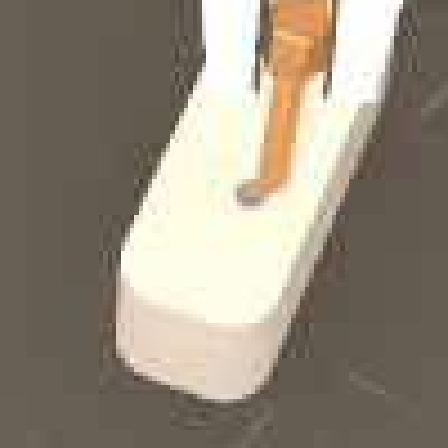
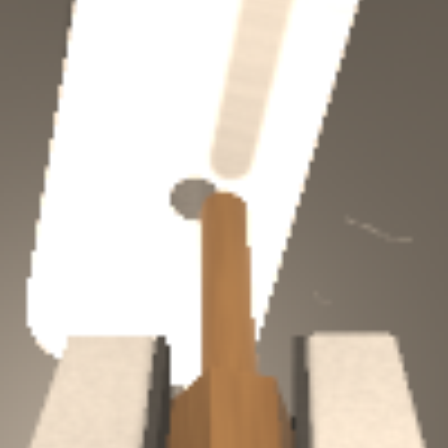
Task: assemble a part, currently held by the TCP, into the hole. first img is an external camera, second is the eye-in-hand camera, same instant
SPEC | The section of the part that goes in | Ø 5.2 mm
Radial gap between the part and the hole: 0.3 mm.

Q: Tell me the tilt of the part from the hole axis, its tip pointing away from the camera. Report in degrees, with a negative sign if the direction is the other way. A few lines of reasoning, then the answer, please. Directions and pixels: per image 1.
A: If it were straight, the part would be seen about 33° from end-on
It's seen about 34° from end-on
Its rear end leans 34 - 33 = 1° farther from the camera, so its tip points closer to the camera
Final answer: -1
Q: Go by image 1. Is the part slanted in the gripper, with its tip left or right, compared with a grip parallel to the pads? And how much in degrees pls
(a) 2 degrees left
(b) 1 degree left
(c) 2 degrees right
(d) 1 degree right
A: a
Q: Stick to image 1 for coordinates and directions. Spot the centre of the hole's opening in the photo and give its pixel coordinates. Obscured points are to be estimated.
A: [251, 194]
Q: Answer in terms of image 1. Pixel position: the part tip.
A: [271, 181]
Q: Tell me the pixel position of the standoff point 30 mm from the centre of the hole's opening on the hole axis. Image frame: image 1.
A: [261, 98]
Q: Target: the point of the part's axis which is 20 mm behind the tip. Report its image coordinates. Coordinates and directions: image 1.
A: [283, 116]
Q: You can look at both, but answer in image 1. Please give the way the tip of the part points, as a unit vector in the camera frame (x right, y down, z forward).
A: [0.01, 0.57, 0.82]
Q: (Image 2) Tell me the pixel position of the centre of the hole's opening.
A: [195, 199]
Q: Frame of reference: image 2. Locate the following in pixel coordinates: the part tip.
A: [223, 209]
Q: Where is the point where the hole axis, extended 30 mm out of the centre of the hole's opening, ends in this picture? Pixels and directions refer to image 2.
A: [184, 355]
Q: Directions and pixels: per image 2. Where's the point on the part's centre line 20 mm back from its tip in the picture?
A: [226, 307]
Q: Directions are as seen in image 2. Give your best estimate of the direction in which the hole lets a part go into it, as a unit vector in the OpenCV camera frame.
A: [-0.01, -0.59, 0.80]
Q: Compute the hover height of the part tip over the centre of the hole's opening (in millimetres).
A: 3.6
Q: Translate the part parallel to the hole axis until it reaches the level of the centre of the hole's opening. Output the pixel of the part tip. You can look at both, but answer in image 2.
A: [224, 193]
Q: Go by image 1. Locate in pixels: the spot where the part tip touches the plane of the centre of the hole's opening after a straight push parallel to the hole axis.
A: [270, 192]
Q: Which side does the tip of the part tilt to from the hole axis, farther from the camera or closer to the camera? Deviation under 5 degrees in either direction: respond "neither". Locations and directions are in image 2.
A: neither
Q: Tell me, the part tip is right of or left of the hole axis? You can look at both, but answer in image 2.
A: right
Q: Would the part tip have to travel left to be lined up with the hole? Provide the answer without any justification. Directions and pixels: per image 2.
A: yes
